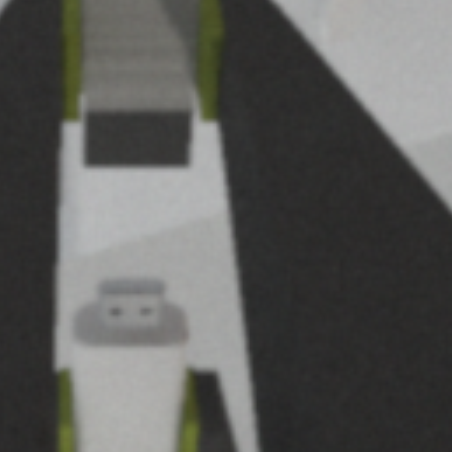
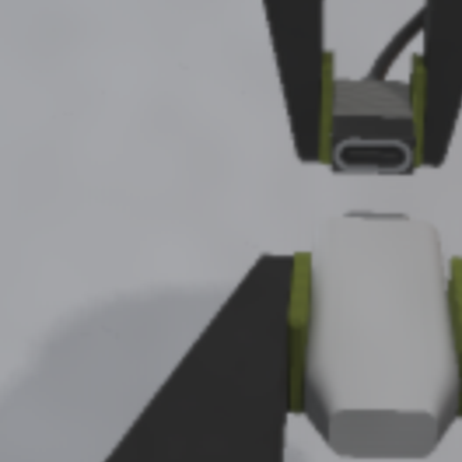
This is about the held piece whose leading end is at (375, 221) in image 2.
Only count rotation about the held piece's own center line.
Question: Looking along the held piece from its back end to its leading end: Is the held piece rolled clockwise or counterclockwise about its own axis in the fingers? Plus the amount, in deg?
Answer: 0 deg
